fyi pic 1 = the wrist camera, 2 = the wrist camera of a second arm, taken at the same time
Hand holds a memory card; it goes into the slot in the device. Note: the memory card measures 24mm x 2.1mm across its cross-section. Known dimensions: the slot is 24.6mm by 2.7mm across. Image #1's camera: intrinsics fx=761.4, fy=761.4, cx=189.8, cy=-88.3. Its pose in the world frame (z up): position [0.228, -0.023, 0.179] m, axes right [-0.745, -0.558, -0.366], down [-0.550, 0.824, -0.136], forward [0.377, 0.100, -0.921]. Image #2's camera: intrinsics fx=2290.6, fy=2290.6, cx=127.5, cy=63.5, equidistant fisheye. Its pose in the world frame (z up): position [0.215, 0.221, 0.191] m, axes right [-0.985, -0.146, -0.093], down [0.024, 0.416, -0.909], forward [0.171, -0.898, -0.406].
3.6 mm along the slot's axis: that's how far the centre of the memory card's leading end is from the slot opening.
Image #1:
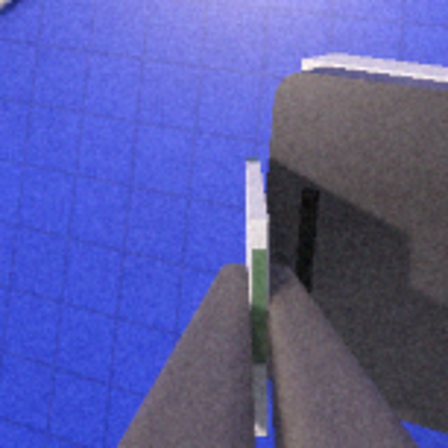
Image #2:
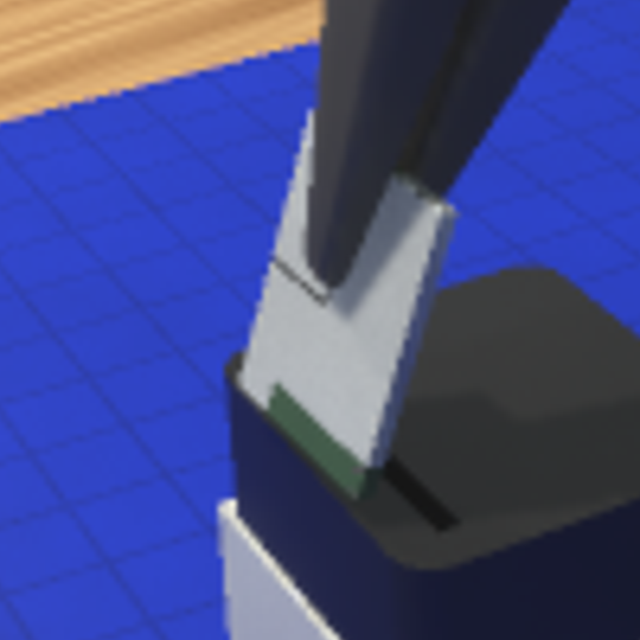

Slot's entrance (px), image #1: (304, 269)
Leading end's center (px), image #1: (252, 234)
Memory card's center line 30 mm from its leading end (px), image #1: (258, 319)
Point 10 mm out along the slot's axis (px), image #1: (288, 289)
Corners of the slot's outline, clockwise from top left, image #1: (302, 186), (319, 190), (306, 354), (289, 349)
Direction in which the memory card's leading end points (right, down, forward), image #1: [0.06, 0.08, 0.99]
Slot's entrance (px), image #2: (392, 469)
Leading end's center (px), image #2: (303, 441)
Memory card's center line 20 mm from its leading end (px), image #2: (351, 268)
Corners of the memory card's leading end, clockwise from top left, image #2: (237, 386), (254, 385), (373, 500), (356, 502)
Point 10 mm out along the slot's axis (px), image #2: (388, 389)
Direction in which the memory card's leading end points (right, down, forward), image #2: [-0.21, 0.93, 0.31]
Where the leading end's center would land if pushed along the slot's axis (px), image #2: (305, 470)
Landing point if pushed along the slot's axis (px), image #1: (259, 228)
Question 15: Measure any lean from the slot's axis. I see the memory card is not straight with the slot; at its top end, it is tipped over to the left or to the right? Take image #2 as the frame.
It is tipped to the right.
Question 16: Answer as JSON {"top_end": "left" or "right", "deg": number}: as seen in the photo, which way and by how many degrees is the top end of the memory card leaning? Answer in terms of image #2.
{"top_end": "right", "deg": 17}
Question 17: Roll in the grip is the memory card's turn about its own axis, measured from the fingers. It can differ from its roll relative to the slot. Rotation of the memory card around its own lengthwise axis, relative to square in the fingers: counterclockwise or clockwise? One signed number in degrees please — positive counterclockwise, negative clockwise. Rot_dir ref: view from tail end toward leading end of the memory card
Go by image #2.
0
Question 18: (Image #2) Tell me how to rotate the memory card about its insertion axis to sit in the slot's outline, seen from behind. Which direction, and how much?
Clockwise, 5 degrees
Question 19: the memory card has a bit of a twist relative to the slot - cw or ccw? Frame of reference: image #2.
ccw
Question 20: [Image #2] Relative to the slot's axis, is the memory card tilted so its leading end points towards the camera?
Yes
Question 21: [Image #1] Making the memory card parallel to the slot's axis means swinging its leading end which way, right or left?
Right
